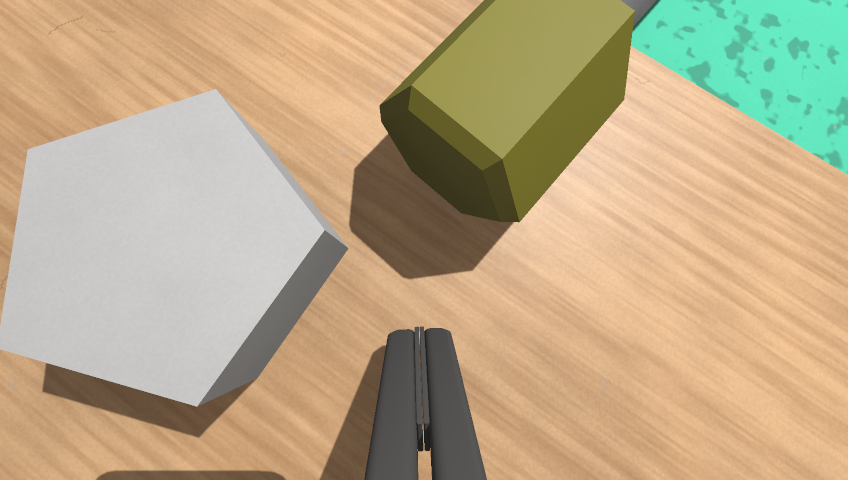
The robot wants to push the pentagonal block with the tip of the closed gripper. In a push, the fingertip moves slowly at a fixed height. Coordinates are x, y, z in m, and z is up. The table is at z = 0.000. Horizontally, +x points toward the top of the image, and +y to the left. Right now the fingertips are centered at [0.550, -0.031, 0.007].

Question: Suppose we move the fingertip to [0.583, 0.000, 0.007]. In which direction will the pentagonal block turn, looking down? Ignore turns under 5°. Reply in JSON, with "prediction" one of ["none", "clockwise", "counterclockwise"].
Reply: {"prediction": "counterclockwise"}

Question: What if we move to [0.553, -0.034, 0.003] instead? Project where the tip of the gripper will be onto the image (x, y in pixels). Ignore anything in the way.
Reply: [429, 328]
